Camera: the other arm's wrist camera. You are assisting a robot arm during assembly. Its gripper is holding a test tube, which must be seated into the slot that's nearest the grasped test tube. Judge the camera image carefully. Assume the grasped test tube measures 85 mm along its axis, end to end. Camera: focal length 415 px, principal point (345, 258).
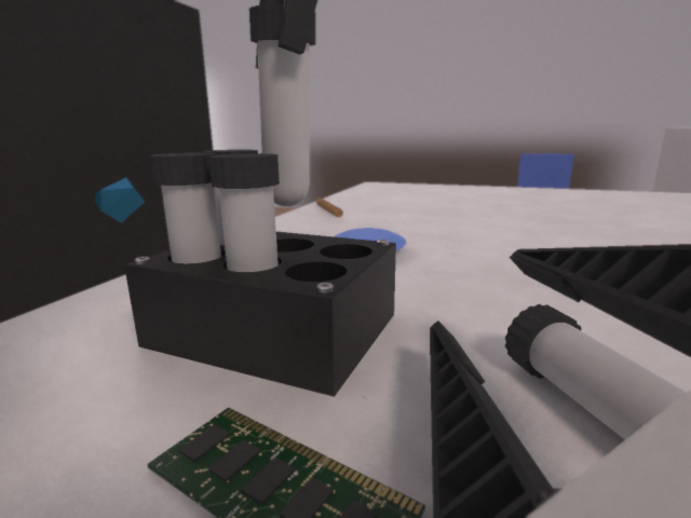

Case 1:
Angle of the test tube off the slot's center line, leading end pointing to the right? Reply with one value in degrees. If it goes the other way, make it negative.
-2
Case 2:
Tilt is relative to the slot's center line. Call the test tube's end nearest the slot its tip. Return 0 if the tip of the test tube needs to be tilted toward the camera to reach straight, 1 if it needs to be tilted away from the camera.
0
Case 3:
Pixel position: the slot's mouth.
(289, 244)
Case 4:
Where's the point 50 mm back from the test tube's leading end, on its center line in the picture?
(284, 99)
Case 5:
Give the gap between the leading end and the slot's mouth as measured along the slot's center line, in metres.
0.0210 m
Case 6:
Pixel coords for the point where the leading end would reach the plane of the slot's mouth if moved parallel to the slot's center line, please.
(288, 245)
